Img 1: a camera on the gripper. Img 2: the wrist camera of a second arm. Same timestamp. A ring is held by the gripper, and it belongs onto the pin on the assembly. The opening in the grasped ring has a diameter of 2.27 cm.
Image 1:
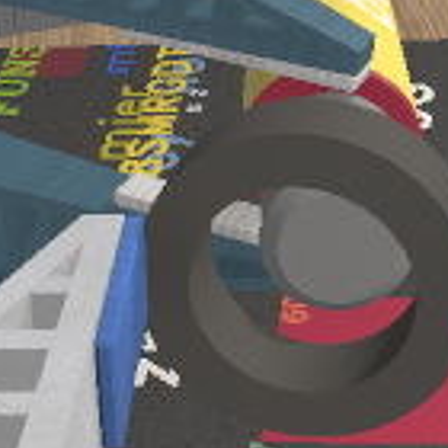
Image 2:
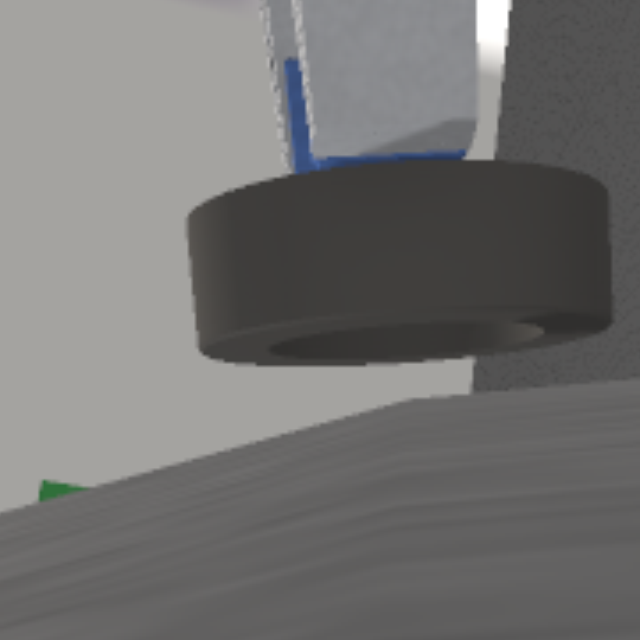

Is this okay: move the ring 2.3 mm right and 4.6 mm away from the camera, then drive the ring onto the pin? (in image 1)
Not yet. Swing the ring's tail end 10° right, pivoting on its leading end. Then make that move, and push it straight on.
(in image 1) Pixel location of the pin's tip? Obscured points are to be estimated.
(338, 249)
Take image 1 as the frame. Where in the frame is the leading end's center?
(317, 249)
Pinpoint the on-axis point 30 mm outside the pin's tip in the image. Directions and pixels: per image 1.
(349, 393)
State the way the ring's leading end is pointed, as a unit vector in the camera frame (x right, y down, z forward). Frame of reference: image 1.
[0.18, -0.40, 0.90]
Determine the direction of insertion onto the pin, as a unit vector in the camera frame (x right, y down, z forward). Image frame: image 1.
[0.00, -0.39, 0.92]
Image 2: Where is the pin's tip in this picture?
(466, 455)
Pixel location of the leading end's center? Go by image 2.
(406, 342)
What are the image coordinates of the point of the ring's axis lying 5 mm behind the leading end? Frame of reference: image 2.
(401, 278)
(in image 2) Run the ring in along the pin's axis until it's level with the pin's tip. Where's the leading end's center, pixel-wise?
(416, 452)
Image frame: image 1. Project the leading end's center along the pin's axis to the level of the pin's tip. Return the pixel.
(315, 213)
